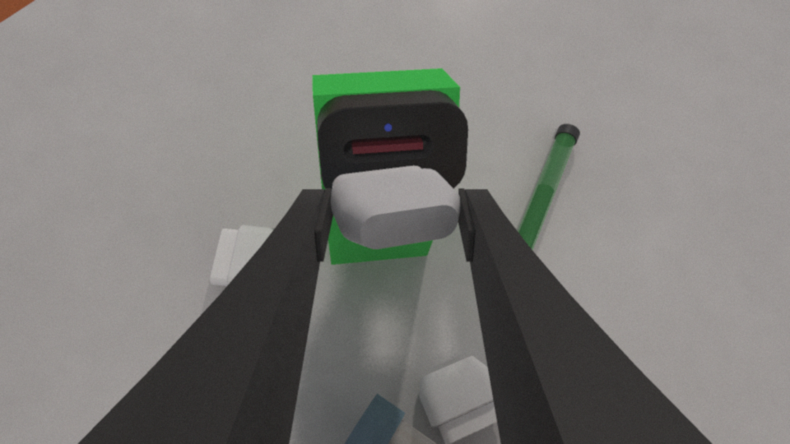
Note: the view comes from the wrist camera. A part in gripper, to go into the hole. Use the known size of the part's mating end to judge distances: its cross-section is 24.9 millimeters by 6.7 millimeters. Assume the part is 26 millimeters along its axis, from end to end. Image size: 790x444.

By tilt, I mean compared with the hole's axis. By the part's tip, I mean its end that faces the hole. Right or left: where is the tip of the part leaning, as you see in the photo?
left
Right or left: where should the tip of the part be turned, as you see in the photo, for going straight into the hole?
right
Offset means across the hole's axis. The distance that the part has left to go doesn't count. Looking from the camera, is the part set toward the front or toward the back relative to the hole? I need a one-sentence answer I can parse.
It is set toward the back.
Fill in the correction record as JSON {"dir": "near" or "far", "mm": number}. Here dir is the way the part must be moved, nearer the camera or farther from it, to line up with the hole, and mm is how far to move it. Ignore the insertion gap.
{"dir": "near", "mm": 3}
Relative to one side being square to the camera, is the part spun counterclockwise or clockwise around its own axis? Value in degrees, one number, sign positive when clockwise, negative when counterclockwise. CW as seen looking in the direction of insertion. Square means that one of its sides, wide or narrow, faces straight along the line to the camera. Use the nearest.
30
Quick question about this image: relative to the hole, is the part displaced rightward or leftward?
It's displaced leftward.
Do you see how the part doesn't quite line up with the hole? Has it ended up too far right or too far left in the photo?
It's ended up too far left.
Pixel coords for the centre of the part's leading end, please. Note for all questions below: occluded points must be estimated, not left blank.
(379, 181)
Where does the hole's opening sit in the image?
(388, 149)
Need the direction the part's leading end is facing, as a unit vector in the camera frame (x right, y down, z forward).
[-0.29, -0.46, 0.84]
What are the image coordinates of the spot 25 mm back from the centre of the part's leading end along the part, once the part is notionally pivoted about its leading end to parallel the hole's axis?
(392, 228)
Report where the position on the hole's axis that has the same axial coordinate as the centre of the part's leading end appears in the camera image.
(394, 165)
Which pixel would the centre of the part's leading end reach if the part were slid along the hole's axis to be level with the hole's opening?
(374, 164)
